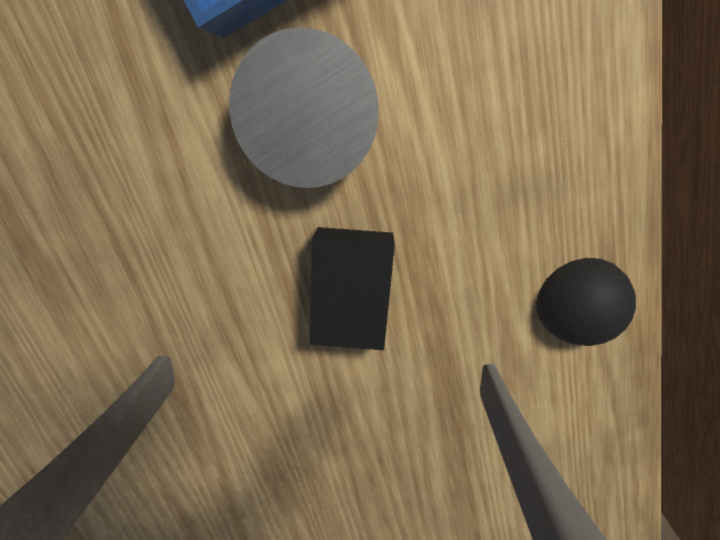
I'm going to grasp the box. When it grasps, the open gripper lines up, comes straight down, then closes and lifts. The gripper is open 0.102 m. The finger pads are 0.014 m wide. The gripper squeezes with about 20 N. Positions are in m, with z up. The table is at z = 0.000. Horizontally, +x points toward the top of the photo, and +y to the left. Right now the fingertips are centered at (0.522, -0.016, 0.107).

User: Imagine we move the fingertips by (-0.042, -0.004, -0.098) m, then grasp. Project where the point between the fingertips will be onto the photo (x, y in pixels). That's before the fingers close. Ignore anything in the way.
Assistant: (353, 335)

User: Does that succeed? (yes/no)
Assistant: yes

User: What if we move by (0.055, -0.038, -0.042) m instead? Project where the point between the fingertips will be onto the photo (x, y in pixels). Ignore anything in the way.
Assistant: (434, 185)

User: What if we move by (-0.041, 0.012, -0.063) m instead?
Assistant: (317, 368)

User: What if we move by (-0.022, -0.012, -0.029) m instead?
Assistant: (363, 377)

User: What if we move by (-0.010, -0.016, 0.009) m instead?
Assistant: (374, 418)

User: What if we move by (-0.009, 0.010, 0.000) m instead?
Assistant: (295, 395)

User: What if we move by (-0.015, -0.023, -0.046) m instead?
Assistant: (389, 342)

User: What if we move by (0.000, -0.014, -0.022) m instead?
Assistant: (368, 341)
